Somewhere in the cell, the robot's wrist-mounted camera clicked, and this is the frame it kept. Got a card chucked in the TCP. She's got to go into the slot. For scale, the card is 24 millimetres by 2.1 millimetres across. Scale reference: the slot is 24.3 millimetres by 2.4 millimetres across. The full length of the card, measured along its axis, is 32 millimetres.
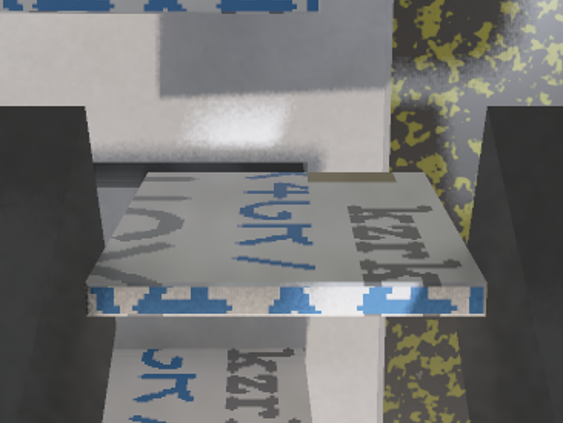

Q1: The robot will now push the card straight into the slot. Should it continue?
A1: Not yet. Tilt the card's rear end 3 degrees down in the image, pivoting on its leading end. Move the card 10 mm left and 1 mm down in the image. Then push it straight in.
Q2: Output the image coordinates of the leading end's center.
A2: [286, 183]
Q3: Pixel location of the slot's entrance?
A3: [177, 174]
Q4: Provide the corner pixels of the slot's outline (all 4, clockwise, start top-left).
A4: [45, 162], [307, 162], [307, 187], [46, 187]
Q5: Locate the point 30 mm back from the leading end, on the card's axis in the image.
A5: [286, 289]
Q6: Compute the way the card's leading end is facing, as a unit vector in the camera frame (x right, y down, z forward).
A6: [0.00, -0.15, 0.99]
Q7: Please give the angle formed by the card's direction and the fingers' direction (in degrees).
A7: 30 degrees
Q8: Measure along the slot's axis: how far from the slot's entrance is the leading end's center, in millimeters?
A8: 7 mm
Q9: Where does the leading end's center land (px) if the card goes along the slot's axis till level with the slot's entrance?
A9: [283, 163]
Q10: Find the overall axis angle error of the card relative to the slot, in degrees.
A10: 4 degrees
